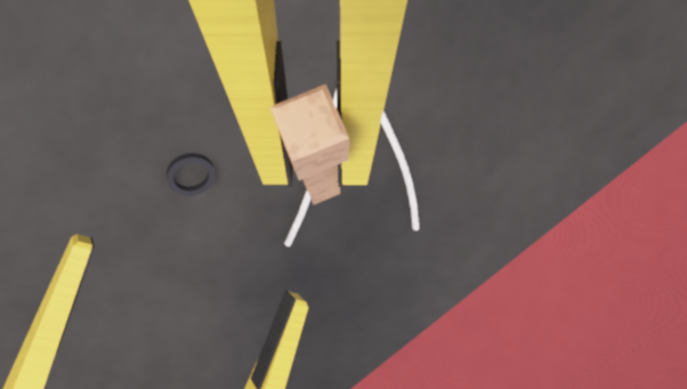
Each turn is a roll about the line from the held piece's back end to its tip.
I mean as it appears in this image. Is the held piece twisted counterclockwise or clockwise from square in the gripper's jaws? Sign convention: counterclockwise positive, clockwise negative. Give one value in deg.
23
